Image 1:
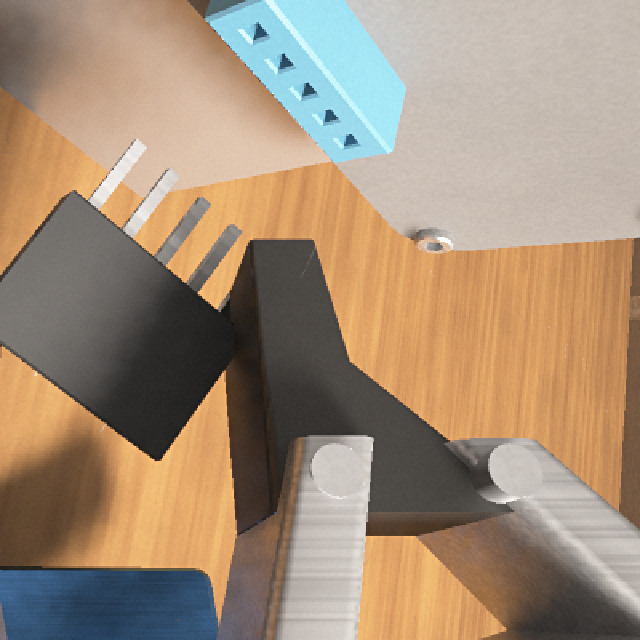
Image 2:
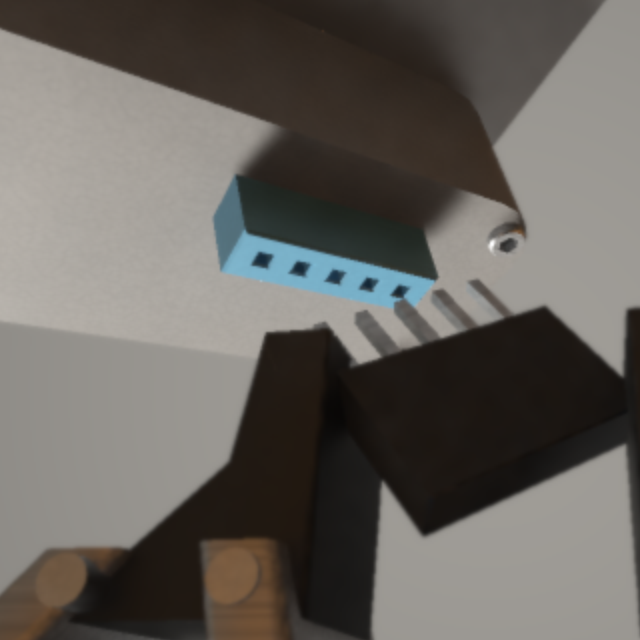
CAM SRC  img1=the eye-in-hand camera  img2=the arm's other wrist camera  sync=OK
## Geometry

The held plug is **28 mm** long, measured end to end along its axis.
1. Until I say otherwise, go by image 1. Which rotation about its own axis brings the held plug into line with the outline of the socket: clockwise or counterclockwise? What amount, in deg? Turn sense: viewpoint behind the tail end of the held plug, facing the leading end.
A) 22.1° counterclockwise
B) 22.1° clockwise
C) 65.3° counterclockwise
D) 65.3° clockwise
B

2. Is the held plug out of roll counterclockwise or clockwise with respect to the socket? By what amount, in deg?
22.1° counterclockwise

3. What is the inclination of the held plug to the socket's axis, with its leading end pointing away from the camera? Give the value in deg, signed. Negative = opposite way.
-5.4

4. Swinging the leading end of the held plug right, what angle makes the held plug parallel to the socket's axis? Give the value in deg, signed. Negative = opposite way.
-19.5

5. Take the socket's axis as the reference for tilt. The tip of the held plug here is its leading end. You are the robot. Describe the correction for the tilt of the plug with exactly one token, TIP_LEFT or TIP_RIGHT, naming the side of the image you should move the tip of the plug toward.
TIP_LEFT

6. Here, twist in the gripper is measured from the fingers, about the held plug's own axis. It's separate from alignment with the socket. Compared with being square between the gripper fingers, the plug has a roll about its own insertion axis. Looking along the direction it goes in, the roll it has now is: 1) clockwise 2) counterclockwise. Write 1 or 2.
1

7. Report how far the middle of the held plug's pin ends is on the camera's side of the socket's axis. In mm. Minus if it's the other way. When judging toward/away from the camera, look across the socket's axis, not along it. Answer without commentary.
-7

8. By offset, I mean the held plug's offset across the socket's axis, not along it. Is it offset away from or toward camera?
Away
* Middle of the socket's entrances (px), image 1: (304, 92)
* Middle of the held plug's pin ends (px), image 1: (204, 201)
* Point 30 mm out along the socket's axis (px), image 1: (239, 334)
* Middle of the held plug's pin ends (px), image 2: (399, 305)
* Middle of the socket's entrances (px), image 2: (337, 277)
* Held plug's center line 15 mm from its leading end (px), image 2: (470, 384)
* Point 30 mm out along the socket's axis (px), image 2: (386, 475)
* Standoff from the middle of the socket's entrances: 13 mm
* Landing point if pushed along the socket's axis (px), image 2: (376, 225)
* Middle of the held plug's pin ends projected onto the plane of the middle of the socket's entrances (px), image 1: (231, 110)

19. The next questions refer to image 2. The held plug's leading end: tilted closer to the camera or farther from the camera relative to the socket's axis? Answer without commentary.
Farther
